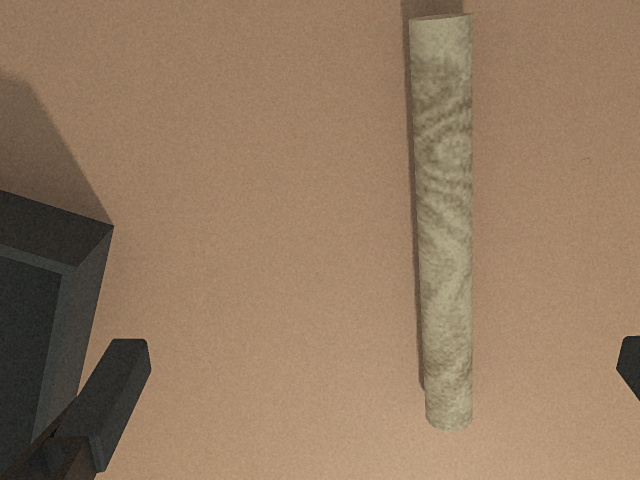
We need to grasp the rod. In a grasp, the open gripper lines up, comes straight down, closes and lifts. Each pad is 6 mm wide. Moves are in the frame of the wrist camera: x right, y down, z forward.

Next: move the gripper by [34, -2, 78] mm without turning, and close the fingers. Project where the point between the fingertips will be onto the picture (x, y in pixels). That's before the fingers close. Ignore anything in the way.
[457, 304]

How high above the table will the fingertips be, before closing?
22 mm

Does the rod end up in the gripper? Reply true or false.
false

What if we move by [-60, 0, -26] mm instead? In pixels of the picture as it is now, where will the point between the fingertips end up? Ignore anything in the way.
[25, 387]

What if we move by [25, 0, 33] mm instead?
[465, 329]

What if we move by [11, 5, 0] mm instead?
[437, 377]

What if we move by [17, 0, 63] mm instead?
[414, 314]
